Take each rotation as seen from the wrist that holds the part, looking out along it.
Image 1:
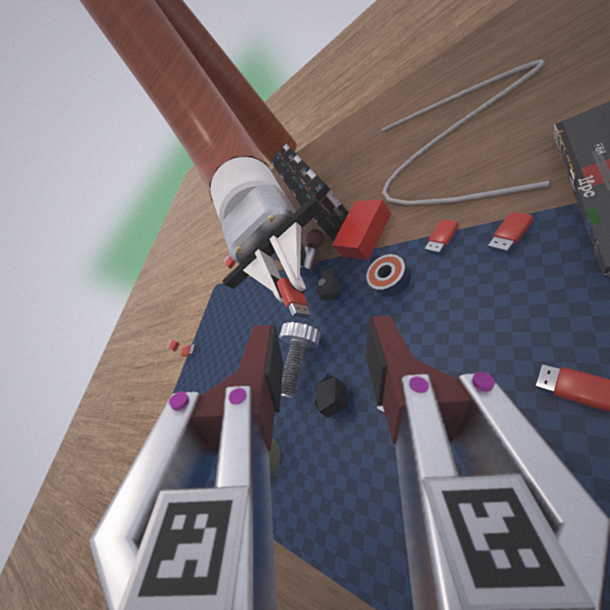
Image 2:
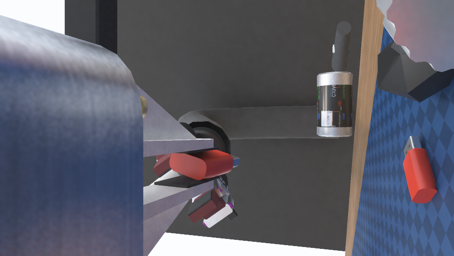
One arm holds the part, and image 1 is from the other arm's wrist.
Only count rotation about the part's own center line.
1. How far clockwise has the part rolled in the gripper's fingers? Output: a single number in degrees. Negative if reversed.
14
